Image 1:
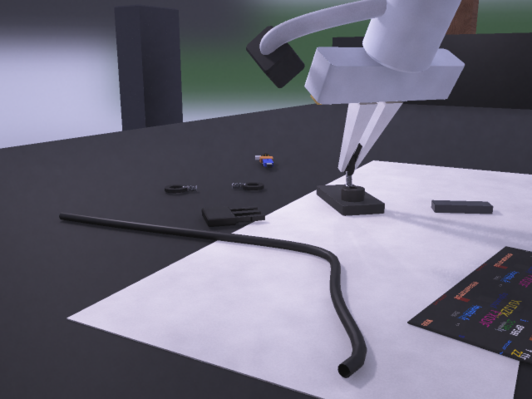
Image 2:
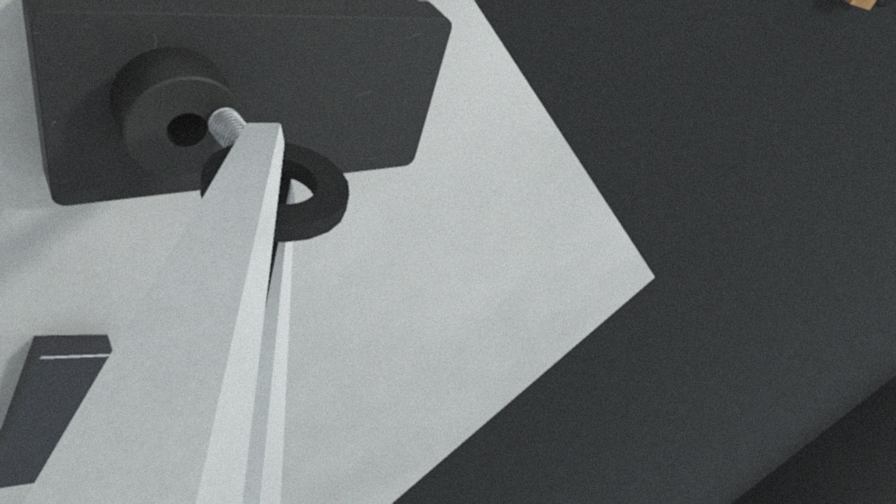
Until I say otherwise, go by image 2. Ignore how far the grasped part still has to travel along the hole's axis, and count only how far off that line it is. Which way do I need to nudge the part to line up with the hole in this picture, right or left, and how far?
Left, 6.3 mm

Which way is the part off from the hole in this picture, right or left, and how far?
Right, 6.3 mm

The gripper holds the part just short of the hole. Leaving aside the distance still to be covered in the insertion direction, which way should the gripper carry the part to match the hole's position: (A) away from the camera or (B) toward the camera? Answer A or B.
B

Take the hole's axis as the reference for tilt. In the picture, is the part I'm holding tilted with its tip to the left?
Yes

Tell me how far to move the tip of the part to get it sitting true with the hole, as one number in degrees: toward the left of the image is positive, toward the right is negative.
-5°

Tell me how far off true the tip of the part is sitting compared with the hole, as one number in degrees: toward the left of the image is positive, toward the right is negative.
5°
